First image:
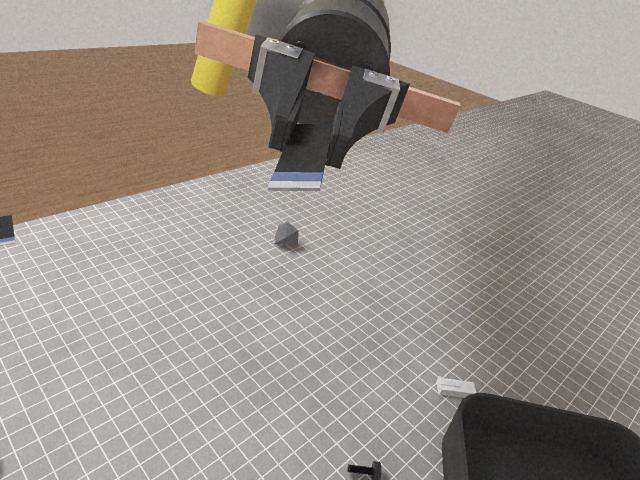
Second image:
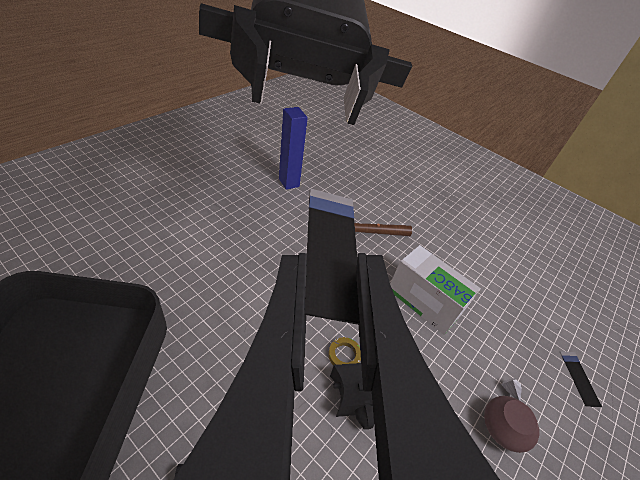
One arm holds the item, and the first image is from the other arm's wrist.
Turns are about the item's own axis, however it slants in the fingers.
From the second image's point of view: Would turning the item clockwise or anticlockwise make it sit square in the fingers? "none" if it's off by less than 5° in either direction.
anticlockwise
